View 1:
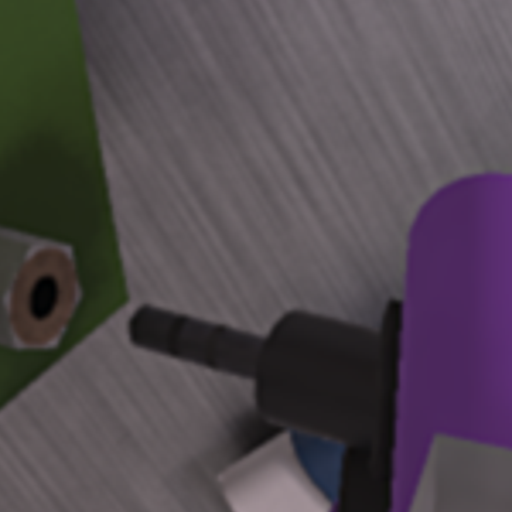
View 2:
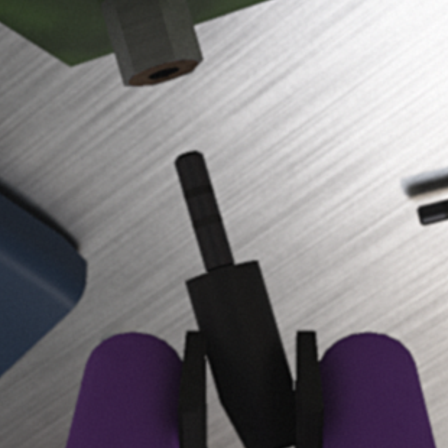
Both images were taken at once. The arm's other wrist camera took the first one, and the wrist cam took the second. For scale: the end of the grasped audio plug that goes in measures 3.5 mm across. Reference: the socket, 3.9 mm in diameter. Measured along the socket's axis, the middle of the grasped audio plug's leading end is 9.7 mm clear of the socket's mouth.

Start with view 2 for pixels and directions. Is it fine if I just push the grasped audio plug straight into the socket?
Yes. It's lined up and straight, so slide it straight in.
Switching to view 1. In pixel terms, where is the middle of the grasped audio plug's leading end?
[137, 324]
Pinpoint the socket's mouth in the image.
[43, 297]
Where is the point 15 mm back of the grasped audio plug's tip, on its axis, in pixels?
[298, 369]
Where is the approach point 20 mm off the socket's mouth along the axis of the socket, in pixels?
[245, 355]
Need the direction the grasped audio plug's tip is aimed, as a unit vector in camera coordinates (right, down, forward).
[-0.89, -0.15, 0.44]
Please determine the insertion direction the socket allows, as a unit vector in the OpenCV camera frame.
[-0.89, -0.15, 0.44]
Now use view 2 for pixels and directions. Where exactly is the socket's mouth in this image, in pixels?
[163, 73]
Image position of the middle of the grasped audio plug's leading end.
[187, 153]
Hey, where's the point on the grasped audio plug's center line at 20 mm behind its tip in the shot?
[236, 322]
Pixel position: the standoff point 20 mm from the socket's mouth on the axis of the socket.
[212, 240]
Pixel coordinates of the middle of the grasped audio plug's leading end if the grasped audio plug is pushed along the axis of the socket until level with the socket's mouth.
[163, 73]
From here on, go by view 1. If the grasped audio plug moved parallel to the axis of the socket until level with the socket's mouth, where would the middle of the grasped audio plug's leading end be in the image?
[43, 297]
